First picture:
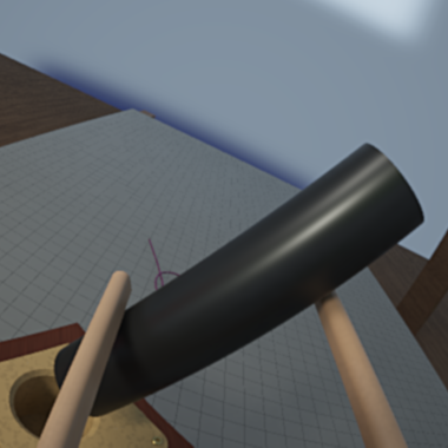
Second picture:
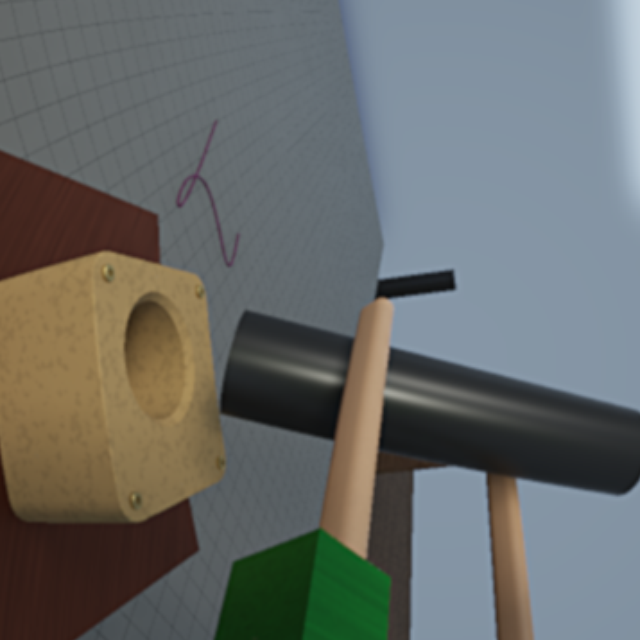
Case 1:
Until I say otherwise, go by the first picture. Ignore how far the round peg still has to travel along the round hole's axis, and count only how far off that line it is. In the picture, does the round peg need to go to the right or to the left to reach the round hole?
It needs to go to the left.
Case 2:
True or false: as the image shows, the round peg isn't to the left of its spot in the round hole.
True
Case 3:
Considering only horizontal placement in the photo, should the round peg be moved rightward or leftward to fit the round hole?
It should be moved leftward.
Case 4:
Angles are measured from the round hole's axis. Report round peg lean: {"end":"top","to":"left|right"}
{"end":"top","to":"right"}
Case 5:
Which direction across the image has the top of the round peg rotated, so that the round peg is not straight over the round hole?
Right
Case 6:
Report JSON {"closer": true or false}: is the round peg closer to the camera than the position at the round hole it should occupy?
{"closer": false}
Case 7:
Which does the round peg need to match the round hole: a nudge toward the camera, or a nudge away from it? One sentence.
It needs a nudge toward the camera.
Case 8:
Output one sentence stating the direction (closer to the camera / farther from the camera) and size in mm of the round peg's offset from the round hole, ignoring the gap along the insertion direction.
The round peg is 4.0 mm farther from the camera.
